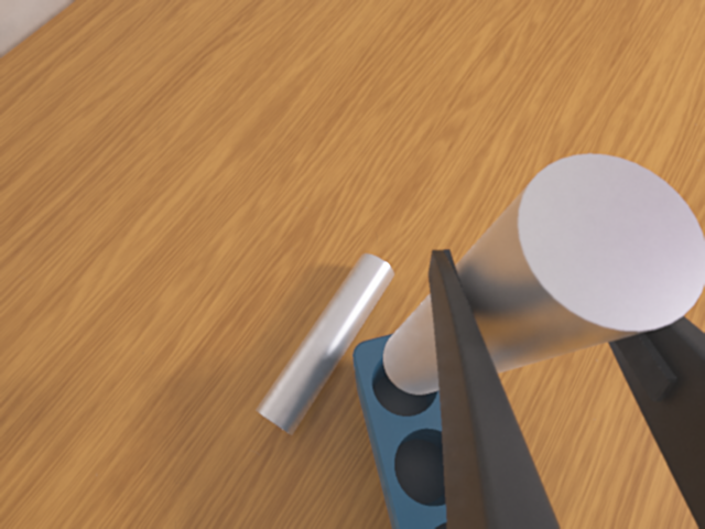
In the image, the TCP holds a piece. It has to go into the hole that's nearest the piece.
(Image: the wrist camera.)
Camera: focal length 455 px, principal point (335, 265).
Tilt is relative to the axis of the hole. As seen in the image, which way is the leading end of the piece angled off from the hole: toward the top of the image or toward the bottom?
top
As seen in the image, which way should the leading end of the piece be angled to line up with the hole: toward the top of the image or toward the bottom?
bottom
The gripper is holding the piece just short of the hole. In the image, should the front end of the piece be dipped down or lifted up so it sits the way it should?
down
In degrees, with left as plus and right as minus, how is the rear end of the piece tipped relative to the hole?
-7°
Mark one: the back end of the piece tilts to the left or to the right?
right
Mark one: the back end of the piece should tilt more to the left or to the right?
left
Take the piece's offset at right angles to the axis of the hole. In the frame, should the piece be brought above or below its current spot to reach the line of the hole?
Above
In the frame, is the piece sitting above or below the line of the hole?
Below
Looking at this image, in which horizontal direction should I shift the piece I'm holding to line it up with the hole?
To the left.
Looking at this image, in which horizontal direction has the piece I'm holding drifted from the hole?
To the right.
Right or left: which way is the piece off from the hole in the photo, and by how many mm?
Right, 1.5 mm
